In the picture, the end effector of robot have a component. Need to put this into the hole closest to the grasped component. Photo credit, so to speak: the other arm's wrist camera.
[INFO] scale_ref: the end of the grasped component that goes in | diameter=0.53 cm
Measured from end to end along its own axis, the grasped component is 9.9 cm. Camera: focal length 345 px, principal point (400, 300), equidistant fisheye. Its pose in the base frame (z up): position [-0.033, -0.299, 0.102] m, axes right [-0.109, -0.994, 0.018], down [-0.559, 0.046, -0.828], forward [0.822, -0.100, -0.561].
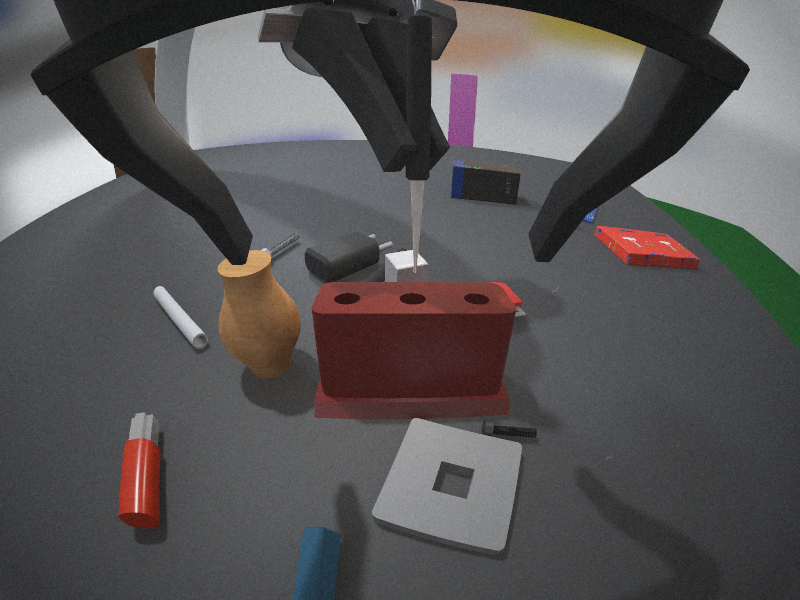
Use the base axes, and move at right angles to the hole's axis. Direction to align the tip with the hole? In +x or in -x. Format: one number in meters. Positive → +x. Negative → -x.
-0.006
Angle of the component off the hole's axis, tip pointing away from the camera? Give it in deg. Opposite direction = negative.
0
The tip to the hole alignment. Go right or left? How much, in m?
Left, 0.001 m
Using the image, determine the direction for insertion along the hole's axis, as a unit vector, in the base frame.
[-0.15, 0.01, -0.99]
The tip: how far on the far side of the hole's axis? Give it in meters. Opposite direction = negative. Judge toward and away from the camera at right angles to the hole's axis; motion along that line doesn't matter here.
0.006
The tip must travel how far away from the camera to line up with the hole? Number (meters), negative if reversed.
-0.006
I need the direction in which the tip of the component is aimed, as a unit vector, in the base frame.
[-0.15, 0.01, -0.99]
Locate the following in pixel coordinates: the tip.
(415, 272)
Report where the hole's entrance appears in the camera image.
(412, 298)
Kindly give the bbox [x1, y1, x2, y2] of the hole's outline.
[399, 293, 426, 304]
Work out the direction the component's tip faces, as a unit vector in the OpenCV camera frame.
[-0.01, 0.90, 0.43]
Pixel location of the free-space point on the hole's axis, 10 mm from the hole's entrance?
(413, 274)
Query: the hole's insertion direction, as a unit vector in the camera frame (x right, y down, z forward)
[-0.01, 0.90, 0.43]
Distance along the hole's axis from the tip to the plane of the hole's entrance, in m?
0.009 m
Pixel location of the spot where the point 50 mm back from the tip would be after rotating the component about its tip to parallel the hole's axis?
(418, 143)
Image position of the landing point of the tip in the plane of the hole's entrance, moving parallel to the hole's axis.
(414, 292)
